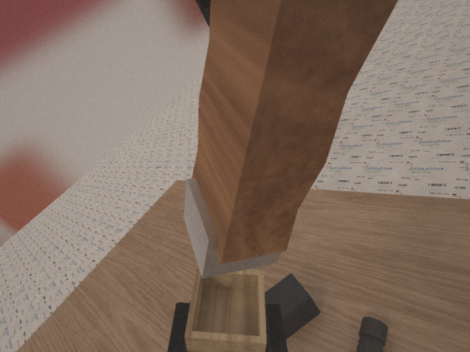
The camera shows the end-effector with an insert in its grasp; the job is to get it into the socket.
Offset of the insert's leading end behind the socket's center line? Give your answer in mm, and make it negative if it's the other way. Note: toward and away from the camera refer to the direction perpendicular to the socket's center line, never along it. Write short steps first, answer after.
Tip at (227, 240), socket at (227, 301)
Gap along the axis ≈ 20.8 mm
Pushed straight in, it lands at (227, 300)
Its miss has a component of 0.2 px away from the viewer
Scale that way ≈ 4.21 px/mm
Offset = 0.2 / 4.21 = 0.0 mm
Answer: 0.0

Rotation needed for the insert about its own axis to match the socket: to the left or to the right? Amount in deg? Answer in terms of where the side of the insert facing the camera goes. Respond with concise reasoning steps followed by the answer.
Across its tip, its midline runs from (193, 246) to (258, 235)
Matched to the socket, that would run from (192, 235) to (261, 246)
So it's rolled about 23° to the right
Answer: Left, 23 degrees

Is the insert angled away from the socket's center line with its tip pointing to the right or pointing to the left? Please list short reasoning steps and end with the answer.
Tip at (227, 240)
30 mm back along its center line: (266, 76)
If it were straight, that would be at (225, 73)
The difference has a component of 40.6 px to the right
At about 8.52 px/mm, that's 40.6 / 8.52 = 4.8 mm
Its tail end leans asin(4.8 / 30) = 9° that way, so its tip points to the left
Answer: Left

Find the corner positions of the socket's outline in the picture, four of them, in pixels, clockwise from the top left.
(201, 271), (258, 275), (259, 336), (191, 331)

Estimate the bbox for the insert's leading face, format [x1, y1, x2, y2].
[185, 211, 273, 278]

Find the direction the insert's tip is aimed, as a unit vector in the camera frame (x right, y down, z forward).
[-0.14, 0.78, 0.60]
